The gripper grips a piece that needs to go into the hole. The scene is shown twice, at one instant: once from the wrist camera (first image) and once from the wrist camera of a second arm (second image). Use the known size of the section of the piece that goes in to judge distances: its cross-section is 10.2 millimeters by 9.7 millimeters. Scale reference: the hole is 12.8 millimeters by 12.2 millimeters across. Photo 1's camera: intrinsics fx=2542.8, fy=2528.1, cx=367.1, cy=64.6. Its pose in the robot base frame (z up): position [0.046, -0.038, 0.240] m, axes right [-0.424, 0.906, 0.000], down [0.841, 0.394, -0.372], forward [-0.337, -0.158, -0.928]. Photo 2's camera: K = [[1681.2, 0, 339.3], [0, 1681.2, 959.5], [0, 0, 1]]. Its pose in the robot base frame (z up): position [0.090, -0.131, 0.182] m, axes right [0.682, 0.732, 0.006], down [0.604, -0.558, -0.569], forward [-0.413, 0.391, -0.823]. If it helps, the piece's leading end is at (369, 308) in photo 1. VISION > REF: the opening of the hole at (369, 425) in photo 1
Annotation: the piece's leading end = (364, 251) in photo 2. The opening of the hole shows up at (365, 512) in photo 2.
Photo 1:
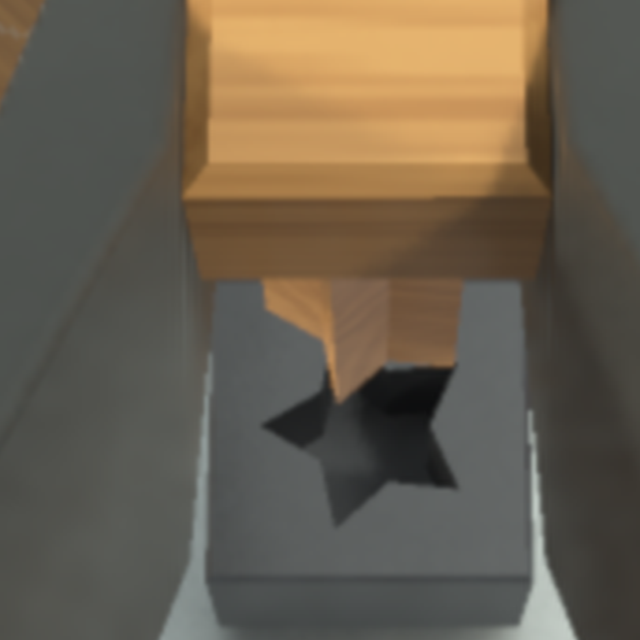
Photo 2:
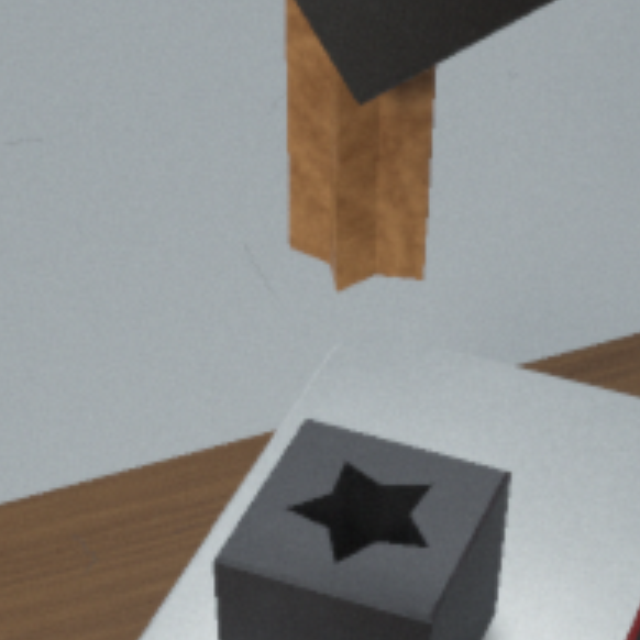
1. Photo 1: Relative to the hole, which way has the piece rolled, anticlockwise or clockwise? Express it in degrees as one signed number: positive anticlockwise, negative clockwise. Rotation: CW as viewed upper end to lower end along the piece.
0
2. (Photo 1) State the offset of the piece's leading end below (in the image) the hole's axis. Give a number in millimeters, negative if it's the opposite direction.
-1
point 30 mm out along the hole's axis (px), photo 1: (370, 282)
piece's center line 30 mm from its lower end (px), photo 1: (367, 107)
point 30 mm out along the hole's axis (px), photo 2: (373, 165)
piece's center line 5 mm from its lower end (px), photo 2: (366, 184)
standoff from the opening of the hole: 23 mm
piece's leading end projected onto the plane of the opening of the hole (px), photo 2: (359, 510)
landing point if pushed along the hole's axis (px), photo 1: (369, 417)
